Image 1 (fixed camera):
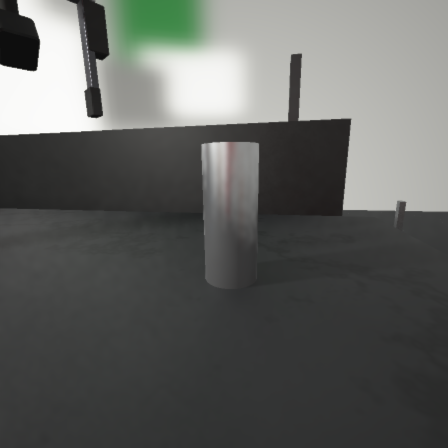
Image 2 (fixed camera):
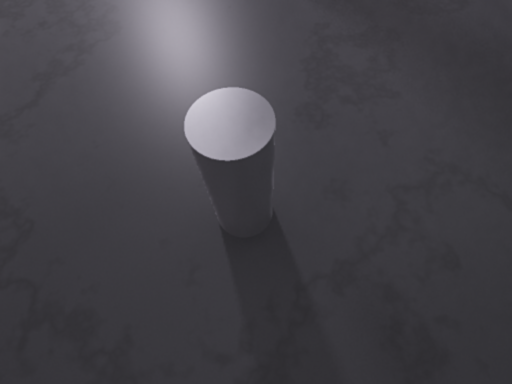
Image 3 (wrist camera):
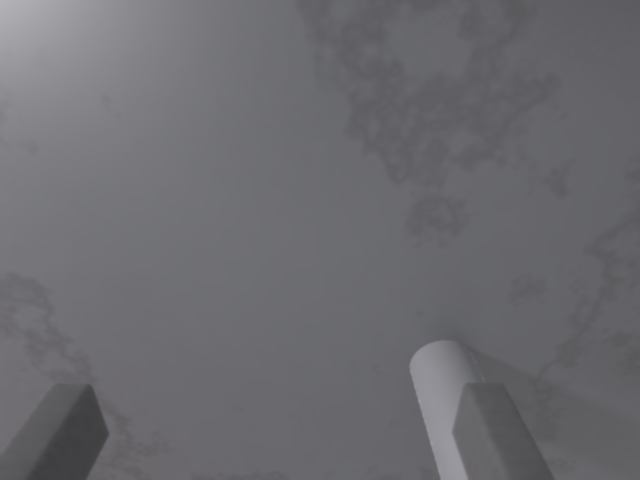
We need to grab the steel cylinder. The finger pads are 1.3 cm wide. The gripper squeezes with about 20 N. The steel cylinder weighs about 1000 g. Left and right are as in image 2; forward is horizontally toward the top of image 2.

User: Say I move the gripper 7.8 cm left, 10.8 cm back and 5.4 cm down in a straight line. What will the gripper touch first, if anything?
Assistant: Nothing
